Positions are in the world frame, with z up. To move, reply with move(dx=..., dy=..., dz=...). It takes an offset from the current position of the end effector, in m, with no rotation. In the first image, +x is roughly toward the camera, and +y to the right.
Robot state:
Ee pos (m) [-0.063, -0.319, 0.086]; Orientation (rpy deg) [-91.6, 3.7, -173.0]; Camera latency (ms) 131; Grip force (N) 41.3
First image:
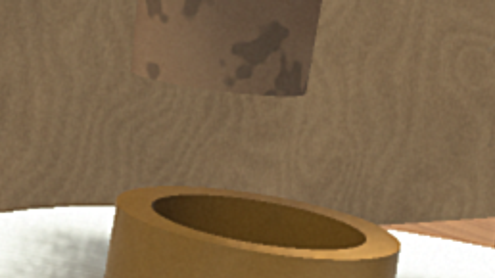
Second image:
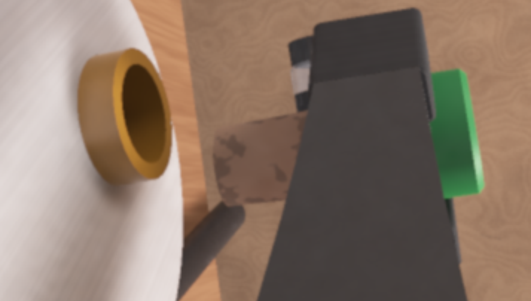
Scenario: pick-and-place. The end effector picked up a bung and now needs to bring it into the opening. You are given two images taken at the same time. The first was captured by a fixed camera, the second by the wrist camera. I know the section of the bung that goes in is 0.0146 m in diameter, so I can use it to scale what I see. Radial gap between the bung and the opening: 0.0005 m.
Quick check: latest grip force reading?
41.3 N
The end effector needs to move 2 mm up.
move(dx=0.000, dy=0.000, dz=0.002)
